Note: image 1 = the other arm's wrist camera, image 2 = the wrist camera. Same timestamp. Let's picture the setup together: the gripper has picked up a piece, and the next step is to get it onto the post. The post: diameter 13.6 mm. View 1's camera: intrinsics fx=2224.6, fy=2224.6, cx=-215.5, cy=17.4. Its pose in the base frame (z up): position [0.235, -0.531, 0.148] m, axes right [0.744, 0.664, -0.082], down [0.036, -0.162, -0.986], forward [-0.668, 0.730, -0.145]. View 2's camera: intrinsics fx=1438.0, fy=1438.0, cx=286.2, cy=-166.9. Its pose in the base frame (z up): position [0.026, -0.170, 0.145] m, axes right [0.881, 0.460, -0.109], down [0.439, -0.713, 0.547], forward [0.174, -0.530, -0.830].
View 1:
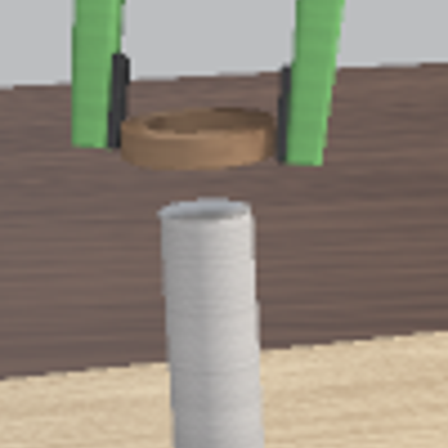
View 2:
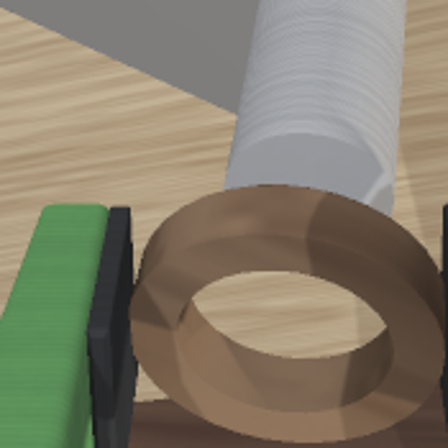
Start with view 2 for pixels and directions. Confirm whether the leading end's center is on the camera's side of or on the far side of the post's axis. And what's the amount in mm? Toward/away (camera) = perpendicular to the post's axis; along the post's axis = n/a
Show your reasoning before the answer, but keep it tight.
View 2: leading end at (291, 290), post at (308, 194)
View 1: leading end at (199, 154), post at (205, 210)
Let g be the gap along the axis, d the offset away from view 2's camera, and s the offset to the right in view 2
s ≈ -0.4 mm
In view 2 it looks 7.1 mm out along the axis: 0.74 g + 0.67 d = 7.1
In view 1 it looks 8.4 mm out along the axis: 0.97 g - 0.24 d - 0.04 s = 8.4
Solving: g = 8.8 mm, d = 0.8 mm
So: Far side, 0.8 mm
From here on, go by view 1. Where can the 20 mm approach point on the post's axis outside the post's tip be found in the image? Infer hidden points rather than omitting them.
(198, 79)
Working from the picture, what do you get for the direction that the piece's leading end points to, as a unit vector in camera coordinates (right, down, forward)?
[0.08, 0.99, 0.14]
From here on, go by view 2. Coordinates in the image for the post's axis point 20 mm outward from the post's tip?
(280, 416)
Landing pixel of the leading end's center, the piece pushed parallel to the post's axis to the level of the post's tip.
(303, 200)
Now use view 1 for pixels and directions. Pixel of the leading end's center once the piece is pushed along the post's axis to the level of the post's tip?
(202, 211)
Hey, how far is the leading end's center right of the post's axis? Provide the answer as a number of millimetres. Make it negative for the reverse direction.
-0.5
